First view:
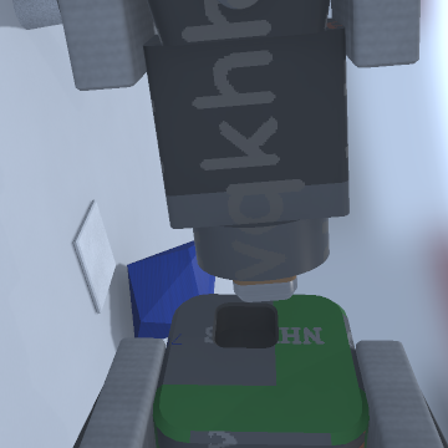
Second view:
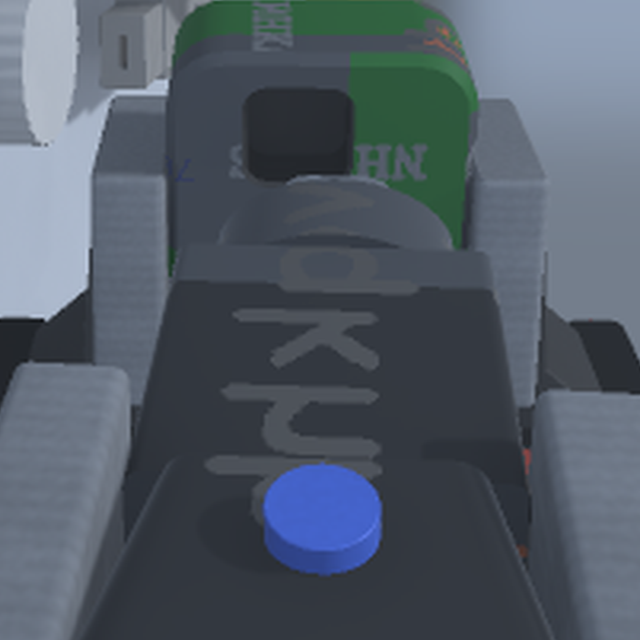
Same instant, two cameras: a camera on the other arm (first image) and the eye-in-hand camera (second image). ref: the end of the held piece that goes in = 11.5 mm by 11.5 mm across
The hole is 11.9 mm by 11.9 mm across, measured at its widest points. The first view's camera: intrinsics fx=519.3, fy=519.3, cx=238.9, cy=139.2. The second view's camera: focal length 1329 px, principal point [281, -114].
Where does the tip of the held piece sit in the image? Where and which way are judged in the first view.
[265, 285]
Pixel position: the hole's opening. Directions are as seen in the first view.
[245, 324]
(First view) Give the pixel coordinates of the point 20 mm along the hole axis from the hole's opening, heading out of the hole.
[244, 238]
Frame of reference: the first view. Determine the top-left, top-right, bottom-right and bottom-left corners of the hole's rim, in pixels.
[218, 304], [274, 304], [276, 346], [213, 345]
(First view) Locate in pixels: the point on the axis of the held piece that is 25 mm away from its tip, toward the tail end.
[254, 161]
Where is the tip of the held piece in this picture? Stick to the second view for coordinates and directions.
[336, 215]
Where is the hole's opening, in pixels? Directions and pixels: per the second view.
[297, 138]
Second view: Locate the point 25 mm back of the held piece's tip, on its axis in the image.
[331, 363]
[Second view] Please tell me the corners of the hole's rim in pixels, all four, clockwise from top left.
[246, 92], [351, 92], [347, 184], [245, 183]
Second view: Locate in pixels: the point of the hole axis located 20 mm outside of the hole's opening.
[303, 238]
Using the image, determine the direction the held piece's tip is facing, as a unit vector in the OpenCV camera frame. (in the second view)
[0.06, -0.30, 0.95]
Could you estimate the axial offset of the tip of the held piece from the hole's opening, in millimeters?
12 mm
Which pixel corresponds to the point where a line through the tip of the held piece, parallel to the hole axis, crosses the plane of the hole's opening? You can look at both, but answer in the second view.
[331, 159]
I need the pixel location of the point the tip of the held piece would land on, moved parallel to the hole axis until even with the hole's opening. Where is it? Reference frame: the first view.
[265, 334]
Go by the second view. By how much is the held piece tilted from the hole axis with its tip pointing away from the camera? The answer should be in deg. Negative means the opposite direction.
2
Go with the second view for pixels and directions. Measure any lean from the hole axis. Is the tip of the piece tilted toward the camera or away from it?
away
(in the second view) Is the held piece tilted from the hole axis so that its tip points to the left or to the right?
right
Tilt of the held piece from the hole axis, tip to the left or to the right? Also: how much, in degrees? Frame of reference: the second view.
right, 4°
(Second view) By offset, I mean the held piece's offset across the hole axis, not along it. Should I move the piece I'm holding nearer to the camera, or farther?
I should move it nearer.
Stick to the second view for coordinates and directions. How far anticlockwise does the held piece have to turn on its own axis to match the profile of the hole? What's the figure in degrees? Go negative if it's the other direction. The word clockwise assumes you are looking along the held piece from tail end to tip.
-1
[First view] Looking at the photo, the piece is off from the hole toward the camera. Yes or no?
Yes
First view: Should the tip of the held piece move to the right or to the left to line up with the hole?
left
